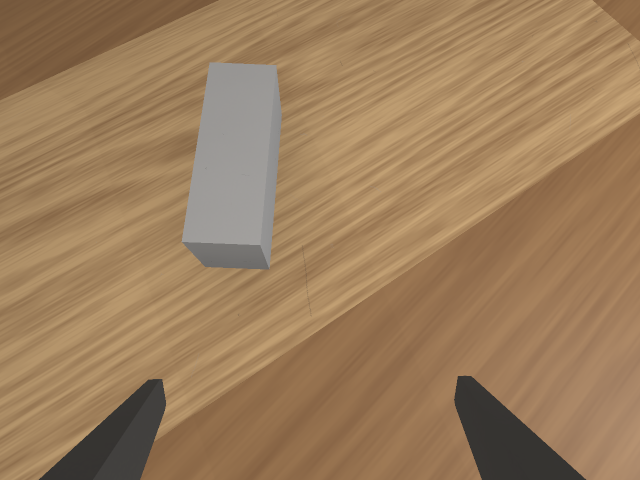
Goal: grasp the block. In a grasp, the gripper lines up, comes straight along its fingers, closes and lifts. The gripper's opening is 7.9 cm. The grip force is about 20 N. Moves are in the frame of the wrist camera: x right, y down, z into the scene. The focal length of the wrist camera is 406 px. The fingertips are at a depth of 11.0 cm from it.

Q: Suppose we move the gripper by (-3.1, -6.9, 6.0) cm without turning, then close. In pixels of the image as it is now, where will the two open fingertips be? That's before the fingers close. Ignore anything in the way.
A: (144, 173) and (333, 173)

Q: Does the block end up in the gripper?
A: No

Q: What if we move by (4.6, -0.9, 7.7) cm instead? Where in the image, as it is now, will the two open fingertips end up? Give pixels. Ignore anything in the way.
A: (329, 308) and (499, 306)

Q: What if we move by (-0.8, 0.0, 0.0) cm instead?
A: (134, 391) and (426, 387)

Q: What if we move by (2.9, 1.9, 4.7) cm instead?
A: (286, 395) and (489, 392)

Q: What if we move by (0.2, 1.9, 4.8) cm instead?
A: (217, 394) and (419, 391)

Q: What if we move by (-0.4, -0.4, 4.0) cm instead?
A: (195, 339) and (410, 337)

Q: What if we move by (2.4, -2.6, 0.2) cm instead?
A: (253, 294) and (537, 293)

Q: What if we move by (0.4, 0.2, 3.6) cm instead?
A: (214, 359) and (433, 357)

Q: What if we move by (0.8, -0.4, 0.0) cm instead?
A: (193, 376) and (484, 373)
